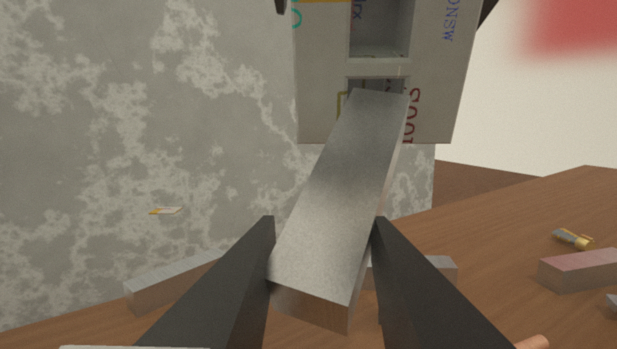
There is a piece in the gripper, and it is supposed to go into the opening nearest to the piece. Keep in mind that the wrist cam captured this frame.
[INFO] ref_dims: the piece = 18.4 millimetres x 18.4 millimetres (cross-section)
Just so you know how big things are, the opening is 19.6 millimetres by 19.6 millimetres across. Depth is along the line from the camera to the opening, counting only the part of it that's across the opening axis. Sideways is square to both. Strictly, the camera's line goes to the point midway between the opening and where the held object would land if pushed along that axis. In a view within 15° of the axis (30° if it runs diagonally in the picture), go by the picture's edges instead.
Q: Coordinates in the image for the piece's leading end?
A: (379, 114)

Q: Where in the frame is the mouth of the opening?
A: (374, 107)

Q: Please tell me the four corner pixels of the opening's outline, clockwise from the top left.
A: (348, 79), (406, 79), (399, 133), (345, 133)

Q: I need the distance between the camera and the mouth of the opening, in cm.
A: 12.1 cm

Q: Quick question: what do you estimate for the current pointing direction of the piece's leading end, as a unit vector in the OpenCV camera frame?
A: [0.35, -0.72, 0.61]

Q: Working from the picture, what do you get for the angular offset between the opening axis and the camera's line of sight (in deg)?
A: 21

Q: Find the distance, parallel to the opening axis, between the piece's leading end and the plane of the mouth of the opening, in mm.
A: 5.8 mm

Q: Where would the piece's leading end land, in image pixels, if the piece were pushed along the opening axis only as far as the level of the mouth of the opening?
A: (376, 108)

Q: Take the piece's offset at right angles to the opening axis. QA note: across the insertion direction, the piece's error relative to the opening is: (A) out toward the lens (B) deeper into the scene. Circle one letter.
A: B

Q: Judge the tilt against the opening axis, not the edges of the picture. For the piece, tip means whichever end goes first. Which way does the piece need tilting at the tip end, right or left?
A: Left

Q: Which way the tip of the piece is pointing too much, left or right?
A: It points too much to the right.

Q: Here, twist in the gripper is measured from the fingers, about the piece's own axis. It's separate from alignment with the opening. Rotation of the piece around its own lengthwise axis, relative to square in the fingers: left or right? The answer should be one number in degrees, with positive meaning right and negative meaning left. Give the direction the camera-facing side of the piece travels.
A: -3

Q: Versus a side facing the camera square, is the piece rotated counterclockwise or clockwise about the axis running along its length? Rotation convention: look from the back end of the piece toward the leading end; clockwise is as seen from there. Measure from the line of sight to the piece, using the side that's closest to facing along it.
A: counterclockwise

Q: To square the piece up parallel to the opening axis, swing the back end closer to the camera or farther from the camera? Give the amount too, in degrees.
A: 8 degrees closer

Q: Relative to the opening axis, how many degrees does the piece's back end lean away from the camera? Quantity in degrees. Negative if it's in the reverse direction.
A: 8
